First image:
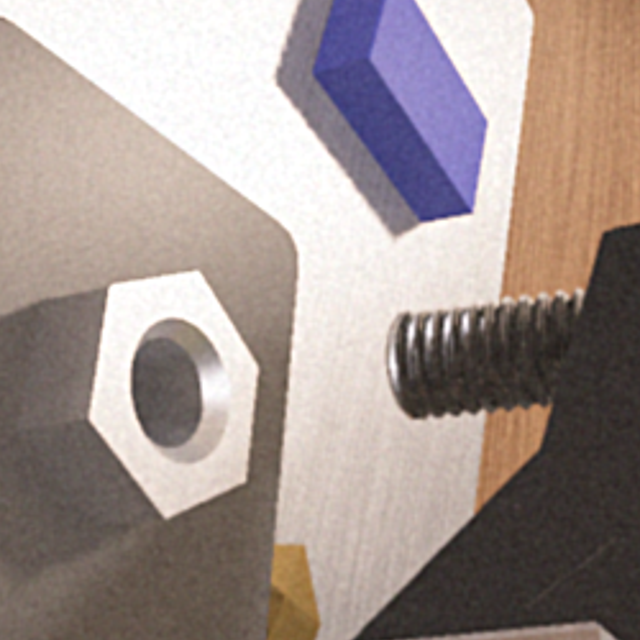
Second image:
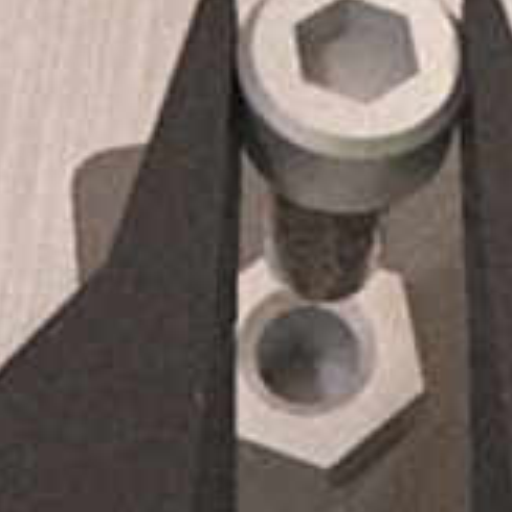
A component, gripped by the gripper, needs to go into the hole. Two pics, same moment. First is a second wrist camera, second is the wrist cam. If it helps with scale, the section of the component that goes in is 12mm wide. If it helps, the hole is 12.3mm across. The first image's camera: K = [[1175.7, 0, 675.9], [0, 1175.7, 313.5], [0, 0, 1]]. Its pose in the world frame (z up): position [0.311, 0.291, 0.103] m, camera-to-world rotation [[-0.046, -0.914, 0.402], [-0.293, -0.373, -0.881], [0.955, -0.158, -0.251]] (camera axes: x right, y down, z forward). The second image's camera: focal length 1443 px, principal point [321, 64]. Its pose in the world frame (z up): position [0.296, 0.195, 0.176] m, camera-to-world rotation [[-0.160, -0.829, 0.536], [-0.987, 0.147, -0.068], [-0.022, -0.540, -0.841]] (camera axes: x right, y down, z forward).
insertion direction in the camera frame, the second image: [0.02, 0.54, 0.84]
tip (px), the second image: [321, 251]
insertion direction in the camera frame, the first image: [-0.96, 0.16, 0.25]
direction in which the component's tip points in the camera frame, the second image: [-0.07, 0.54, 0.84]
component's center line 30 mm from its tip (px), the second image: [348, 96]
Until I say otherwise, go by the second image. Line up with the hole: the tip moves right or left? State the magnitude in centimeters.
left, 0.2 cm
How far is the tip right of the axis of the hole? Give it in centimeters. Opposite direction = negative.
0.2
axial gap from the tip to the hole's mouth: 2.6 cm
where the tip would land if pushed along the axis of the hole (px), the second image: [326, 348]
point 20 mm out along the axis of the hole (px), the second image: [301, 276]
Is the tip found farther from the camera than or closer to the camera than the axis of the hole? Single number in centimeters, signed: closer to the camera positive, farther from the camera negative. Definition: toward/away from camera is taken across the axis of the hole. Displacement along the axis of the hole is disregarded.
0.0
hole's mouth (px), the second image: [306, 348]
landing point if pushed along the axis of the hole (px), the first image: [195, 400]
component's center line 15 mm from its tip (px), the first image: [544, 350]
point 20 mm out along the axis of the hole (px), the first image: [344, 362]
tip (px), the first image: [407, 365]
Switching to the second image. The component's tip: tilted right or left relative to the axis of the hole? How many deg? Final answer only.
left, 5°
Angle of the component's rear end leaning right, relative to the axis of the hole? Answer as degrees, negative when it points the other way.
5
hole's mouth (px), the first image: [182, 389]
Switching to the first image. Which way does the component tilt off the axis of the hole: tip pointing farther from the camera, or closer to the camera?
closer
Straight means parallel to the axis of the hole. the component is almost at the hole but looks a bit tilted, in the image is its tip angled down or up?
its tip is angled up.
